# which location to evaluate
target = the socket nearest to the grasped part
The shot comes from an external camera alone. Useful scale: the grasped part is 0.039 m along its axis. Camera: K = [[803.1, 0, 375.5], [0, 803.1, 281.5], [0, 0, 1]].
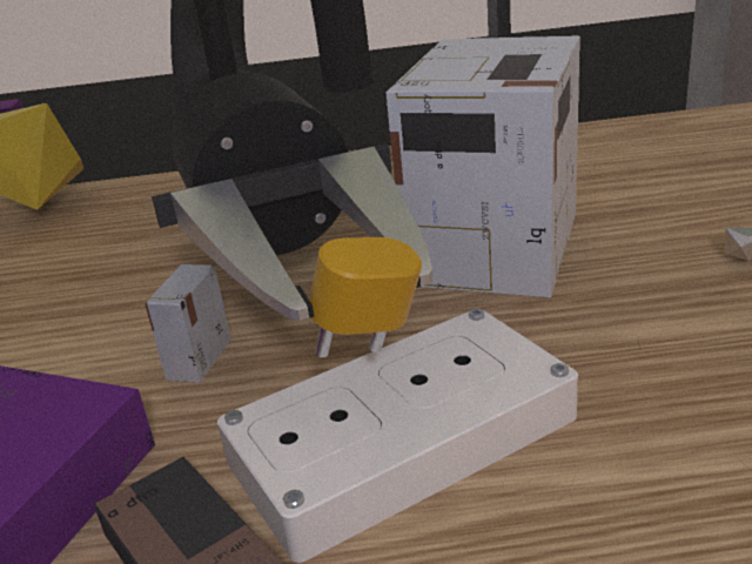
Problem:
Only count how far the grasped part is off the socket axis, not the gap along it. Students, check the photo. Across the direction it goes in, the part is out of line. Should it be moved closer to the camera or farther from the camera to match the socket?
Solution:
Closer
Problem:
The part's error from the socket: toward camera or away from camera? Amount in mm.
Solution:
Away from camera, 7 mm.
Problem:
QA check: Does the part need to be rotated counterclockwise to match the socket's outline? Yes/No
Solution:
Yes
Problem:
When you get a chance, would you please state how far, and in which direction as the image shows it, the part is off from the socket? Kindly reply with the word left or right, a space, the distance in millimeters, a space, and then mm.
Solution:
right 15 mm
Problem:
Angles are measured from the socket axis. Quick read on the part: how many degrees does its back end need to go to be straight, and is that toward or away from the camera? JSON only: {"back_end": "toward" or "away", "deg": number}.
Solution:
{"back_end": "away", "deg": 8}
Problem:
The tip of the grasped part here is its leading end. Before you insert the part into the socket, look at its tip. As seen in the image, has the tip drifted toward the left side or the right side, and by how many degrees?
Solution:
The left side, 16 degrees
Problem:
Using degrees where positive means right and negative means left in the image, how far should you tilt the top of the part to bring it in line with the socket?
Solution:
-16°
